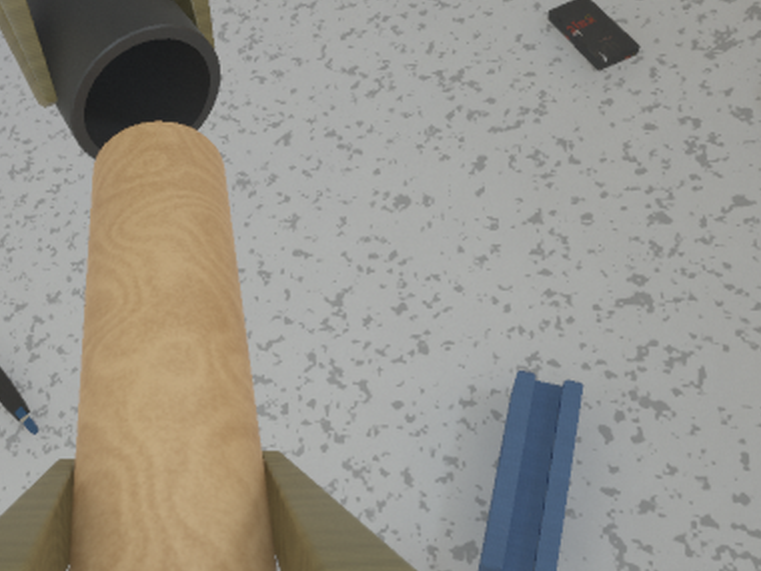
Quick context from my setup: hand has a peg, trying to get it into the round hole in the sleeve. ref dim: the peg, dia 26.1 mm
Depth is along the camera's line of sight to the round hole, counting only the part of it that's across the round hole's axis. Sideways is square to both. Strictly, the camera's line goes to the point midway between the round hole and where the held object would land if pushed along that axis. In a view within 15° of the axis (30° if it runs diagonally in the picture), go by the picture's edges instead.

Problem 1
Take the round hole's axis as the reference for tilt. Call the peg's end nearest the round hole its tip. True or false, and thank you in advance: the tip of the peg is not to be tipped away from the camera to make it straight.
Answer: True
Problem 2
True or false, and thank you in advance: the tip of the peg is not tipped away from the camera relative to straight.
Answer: False
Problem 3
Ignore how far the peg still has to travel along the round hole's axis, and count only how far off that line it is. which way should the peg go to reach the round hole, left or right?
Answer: right
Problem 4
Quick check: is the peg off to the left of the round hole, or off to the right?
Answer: It's off to the left.
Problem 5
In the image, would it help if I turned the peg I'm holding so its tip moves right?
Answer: No
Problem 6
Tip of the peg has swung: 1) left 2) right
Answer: 2
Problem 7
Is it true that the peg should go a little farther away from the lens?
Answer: No
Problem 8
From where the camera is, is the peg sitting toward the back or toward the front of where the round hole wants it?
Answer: back
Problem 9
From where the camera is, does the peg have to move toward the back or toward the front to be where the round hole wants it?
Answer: front
